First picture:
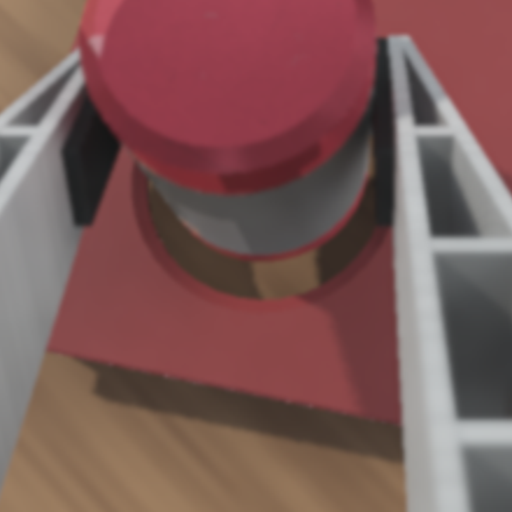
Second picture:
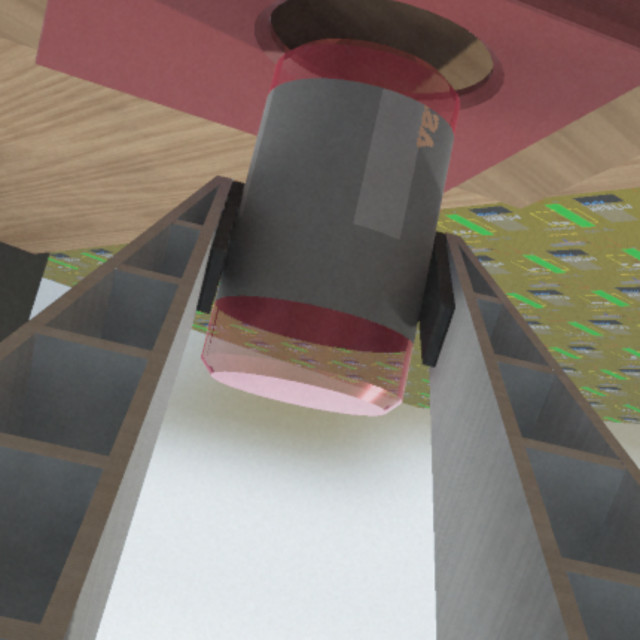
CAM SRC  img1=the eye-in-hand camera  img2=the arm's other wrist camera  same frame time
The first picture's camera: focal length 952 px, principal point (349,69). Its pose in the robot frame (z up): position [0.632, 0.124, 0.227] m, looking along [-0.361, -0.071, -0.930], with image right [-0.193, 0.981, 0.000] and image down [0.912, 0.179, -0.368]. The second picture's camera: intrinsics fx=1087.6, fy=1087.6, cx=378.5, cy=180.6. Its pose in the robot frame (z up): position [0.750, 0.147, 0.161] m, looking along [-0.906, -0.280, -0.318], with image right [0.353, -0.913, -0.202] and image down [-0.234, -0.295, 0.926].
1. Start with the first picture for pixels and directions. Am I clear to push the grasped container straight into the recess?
Yes. It's lined up and straight, so guide it straight in.
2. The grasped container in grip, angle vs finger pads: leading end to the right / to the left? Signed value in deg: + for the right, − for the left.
0
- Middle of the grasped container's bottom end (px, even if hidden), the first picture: (267,163)
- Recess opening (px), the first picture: (265,175)
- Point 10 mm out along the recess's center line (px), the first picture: (260,156)
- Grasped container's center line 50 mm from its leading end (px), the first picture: (226,25)
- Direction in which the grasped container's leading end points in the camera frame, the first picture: [0.00, 0.37, 0.93]
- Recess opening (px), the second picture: (378,58)
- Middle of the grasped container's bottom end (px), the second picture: (370,77)
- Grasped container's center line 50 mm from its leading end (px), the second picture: (299,388)
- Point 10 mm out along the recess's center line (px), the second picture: (365,115)
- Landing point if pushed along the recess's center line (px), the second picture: (374,59)
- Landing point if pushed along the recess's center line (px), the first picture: (269,169)
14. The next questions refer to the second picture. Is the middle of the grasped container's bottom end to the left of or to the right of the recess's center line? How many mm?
Left, 0.6 mm
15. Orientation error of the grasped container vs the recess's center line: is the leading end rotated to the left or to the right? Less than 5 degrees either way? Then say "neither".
neither
